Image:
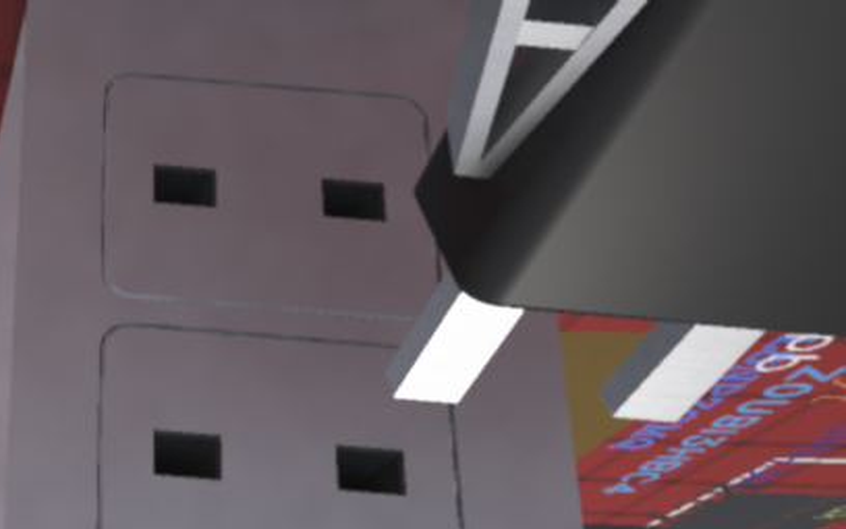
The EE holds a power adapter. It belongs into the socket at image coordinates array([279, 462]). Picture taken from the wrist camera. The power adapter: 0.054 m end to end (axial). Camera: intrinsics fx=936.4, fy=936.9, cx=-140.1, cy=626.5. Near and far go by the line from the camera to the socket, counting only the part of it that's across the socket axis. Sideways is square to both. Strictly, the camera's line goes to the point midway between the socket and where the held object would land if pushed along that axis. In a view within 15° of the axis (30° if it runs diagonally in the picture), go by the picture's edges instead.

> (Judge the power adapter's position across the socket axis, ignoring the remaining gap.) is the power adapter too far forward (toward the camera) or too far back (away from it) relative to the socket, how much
too far back, 14.3 mm

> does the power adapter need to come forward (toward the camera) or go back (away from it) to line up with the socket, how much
forward, 14.3 mm

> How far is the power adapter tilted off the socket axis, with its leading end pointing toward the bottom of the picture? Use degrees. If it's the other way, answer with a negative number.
15

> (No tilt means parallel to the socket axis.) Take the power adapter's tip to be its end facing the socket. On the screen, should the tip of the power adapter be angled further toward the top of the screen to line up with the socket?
Yes

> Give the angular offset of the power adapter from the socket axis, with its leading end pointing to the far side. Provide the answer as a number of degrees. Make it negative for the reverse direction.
-14

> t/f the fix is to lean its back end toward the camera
true

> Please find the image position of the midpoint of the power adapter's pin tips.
[525, 399]

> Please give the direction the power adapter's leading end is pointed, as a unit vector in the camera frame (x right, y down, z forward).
[-0.04, 0.58, 0.81]

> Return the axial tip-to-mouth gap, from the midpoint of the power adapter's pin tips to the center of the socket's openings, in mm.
16.2 mm

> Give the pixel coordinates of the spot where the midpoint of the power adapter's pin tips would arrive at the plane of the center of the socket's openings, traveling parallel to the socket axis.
[430, 465]

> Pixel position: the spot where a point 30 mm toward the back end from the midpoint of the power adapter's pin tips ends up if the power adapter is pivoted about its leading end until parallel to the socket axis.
[819, 196]
